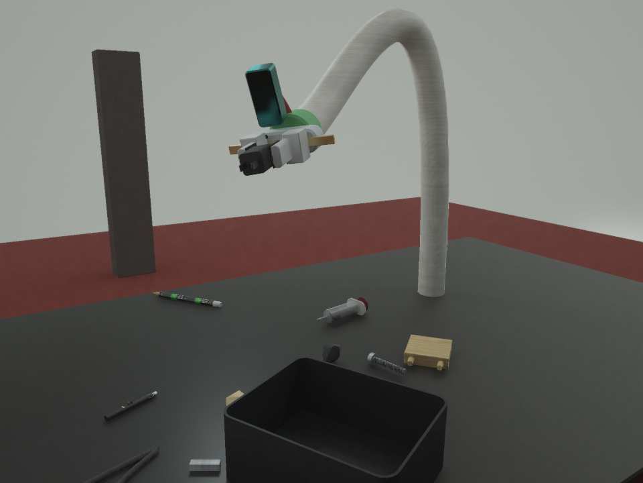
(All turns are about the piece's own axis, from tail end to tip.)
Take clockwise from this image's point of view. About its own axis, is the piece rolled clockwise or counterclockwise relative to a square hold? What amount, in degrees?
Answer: 4° counterclockwise
